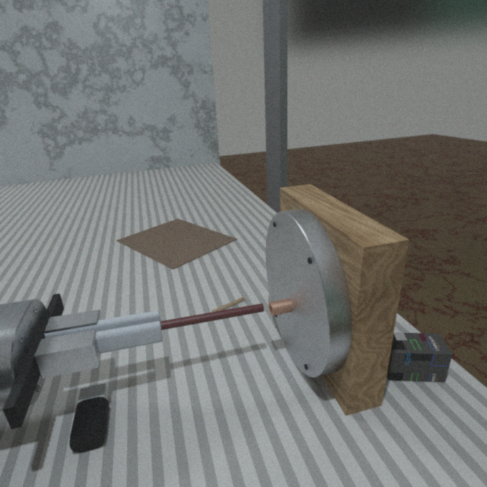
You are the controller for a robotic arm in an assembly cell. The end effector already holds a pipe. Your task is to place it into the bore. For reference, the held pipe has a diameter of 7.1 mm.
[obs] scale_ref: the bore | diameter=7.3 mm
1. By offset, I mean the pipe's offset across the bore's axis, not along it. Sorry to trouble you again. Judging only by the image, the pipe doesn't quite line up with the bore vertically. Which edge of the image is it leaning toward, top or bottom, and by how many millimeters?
Top, 2 mm
